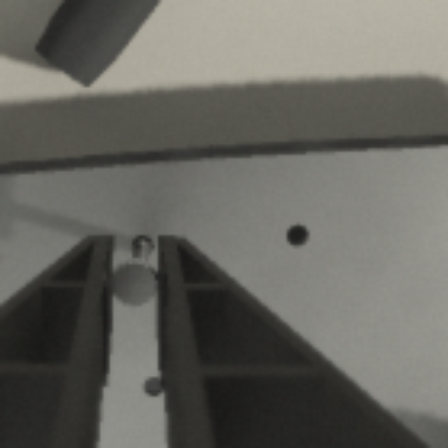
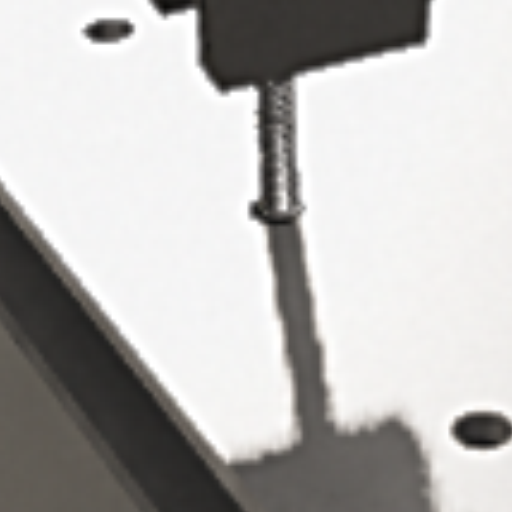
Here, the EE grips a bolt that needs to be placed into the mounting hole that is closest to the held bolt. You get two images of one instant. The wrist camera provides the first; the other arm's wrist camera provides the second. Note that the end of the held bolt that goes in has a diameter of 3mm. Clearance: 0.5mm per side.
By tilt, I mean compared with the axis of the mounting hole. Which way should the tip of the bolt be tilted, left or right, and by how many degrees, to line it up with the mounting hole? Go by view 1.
Left, 2.5 degrees
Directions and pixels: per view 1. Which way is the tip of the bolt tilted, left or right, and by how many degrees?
Right, 2.5 degrees
